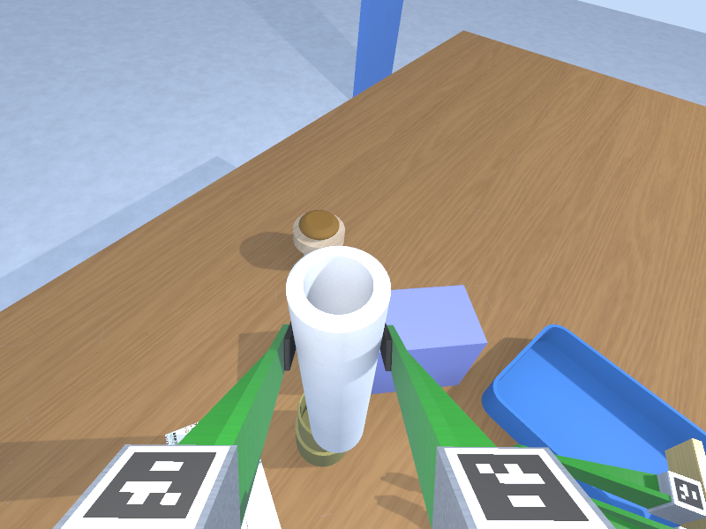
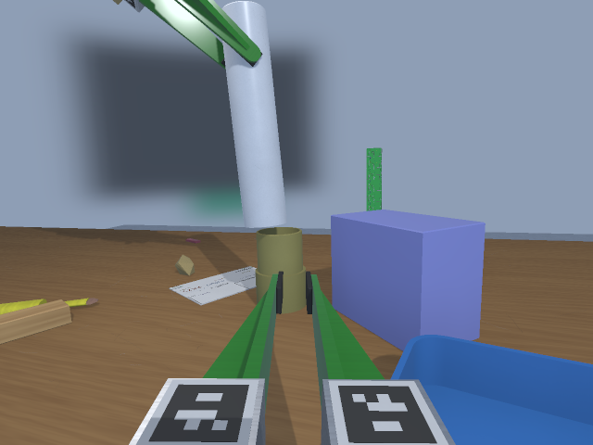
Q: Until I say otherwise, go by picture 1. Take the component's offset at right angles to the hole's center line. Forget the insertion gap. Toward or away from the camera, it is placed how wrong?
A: Too much toward the camera
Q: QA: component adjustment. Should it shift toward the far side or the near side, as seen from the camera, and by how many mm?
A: Far side, 10.3 mm
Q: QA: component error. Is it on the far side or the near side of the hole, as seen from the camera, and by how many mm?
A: Near side, 10.3 mm
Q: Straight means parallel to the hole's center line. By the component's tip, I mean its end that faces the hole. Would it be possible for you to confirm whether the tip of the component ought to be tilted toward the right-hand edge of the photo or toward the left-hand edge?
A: It ought to be tilted toward the left-hand edge.
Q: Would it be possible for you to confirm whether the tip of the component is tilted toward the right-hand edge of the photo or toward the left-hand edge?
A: It is tilted toward the right-hand edge.
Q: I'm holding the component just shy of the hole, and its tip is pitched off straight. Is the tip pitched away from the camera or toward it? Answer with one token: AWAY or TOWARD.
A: AWAY
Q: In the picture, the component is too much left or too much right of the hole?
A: Too much right
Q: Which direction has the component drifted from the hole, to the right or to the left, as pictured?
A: It has drifted to the right.
